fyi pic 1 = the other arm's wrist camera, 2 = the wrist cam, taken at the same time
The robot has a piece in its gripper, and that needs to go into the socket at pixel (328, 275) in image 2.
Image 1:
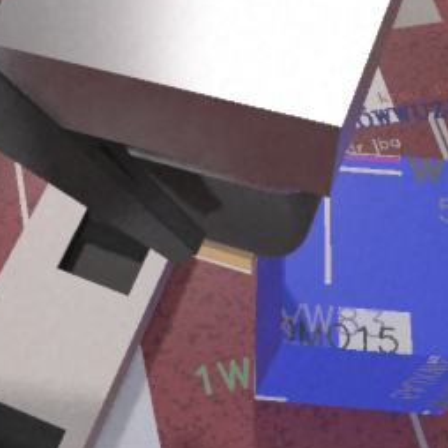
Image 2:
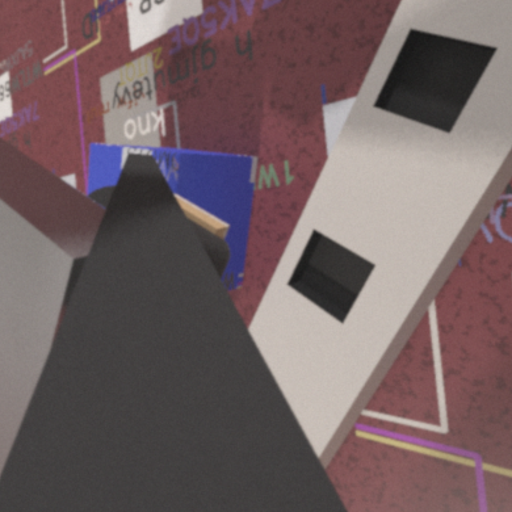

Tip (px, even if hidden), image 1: (223, 234)
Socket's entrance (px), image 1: (107, 249)
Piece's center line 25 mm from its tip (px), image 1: (220, 165)
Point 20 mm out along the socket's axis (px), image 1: (106, 210)
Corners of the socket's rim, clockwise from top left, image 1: (88, 205), (158, 231), (128, 296), (56, 268)
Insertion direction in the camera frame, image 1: [0.01, 0.41, 0.91]
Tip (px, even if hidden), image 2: (198, 237)
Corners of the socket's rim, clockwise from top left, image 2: (313, 228), (376, 265), (342, 324), (286, 284)
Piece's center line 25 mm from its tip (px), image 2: (141, 252)
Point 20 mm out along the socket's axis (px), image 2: (289, 285)
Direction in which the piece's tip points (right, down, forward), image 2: [0.67, -0.13, 0.73]
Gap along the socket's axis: 27 mm
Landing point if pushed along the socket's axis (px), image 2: (253, 230)
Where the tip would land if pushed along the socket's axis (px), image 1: (211, 285)

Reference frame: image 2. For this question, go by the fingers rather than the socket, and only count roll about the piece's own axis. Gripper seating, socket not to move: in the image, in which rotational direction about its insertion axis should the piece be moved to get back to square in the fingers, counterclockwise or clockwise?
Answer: Counterclockwise

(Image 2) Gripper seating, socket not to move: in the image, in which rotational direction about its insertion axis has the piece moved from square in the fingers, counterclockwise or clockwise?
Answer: Clockwise

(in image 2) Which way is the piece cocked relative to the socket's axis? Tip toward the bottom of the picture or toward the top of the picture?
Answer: Up

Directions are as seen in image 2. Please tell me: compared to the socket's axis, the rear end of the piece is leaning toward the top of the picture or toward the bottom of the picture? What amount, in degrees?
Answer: 6 degrees down

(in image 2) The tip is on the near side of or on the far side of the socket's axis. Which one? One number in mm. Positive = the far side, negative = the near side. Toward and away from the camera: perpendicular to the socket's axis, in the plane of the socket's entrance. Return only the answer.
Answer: 22

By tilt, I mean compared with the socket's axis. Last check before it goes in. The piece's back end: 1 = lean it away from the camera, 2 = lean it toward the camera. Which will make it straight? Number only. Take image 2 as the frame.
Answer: 1

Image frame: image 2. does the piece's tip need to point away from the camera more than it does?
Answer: no

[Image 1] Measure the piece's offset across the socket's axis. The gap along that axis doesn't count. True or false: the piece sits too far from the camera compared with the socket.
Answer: False
